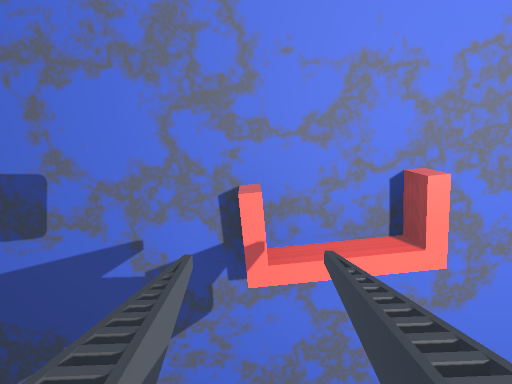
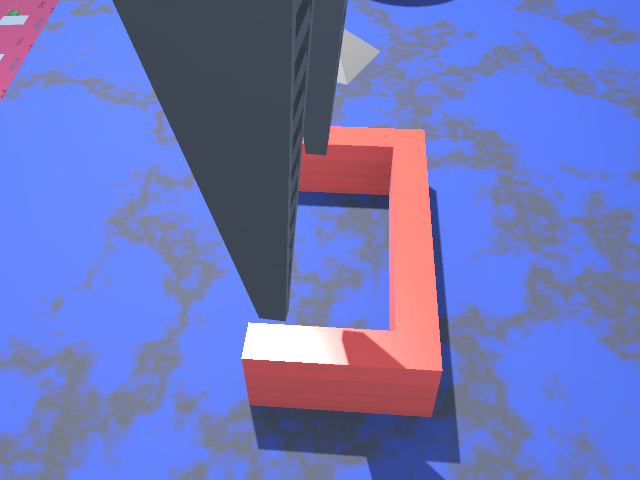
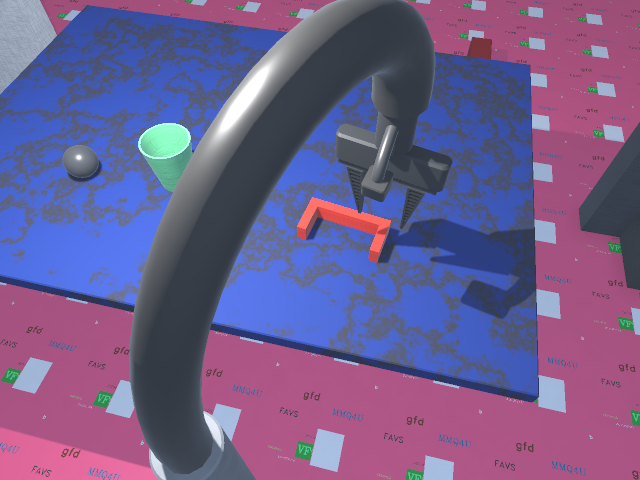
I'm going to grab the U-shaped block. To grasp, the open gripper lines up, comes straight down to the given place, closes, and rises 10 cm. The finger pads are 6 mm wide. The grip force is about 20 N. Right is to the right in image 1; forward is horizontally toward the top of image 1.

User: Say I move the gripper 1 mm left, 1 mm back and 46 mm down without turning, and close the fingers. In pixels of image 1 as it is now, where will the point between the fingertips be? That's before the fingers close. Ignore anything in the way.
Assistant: (253, 228)

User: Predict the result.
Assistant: The fingers miss it, and close on air.
